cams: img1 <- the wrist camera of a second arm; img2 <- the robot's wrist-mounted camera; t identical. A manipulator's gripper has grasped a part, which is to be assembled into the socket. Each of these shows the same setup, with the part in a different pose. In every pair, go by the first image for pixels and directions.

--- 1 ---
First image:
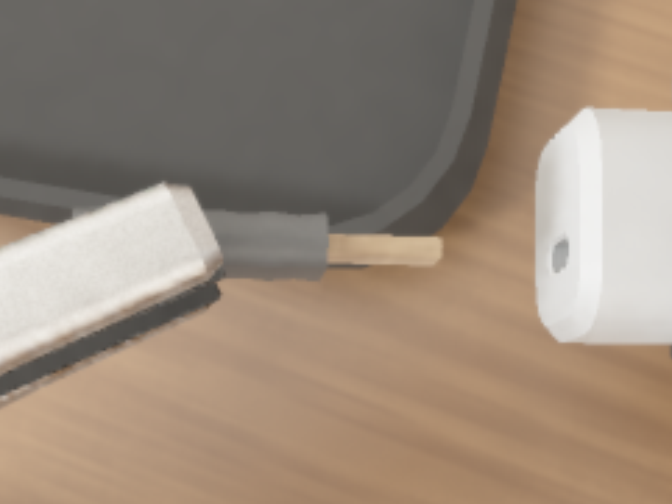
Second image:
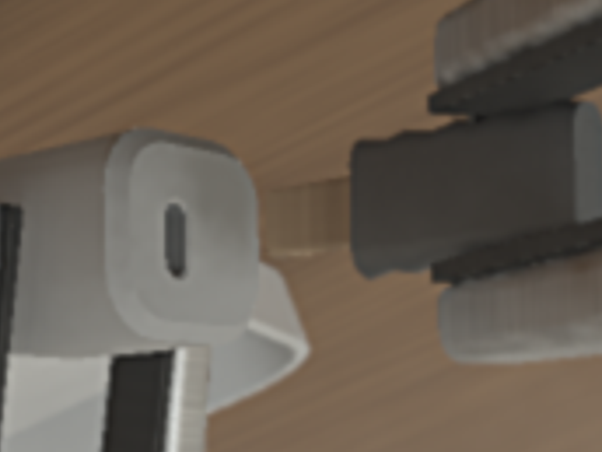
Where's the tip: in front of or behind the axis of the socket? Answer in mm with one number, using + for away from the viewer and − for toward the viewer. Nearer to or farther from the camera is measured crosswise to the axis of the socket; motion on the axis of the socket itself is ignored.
0.0
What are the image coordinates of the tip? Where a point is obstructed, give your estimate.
(437, 251)

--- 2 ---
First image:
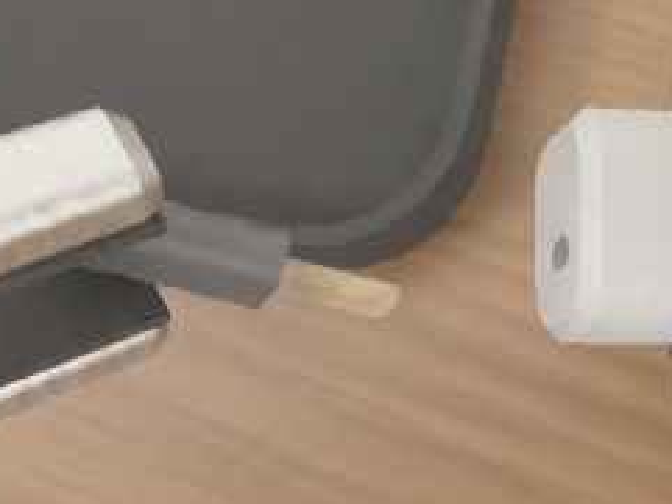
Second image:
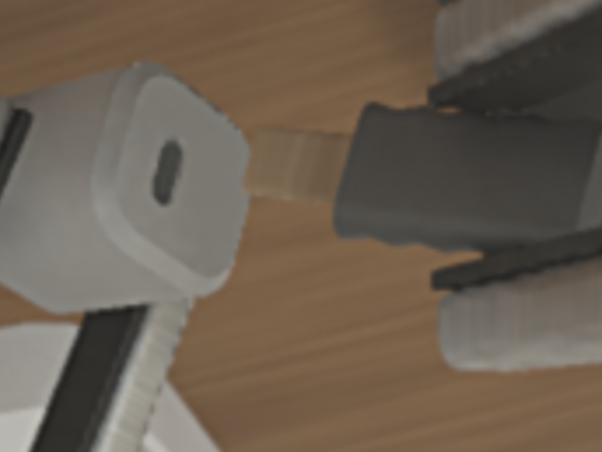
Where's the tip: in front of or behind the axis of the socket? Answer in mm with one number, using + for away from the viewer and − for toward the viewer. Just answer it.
-5.5
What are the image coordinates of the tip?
(388, 302)

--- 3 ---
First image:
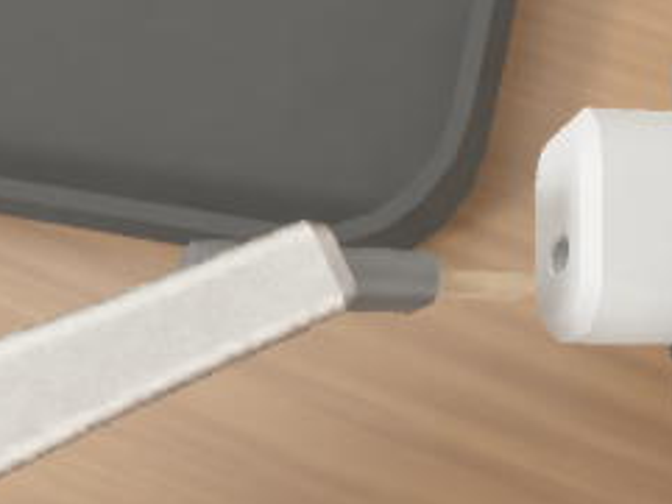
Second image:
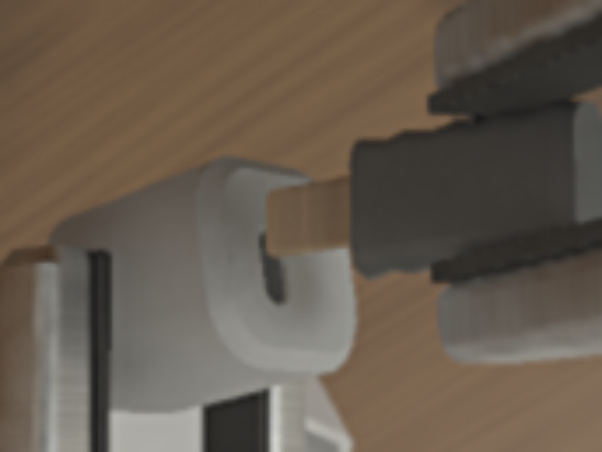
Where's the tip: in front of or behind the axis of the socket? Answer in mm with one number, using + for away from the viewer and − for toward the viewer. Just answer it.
2.3
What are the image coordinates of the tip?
(524, 287)
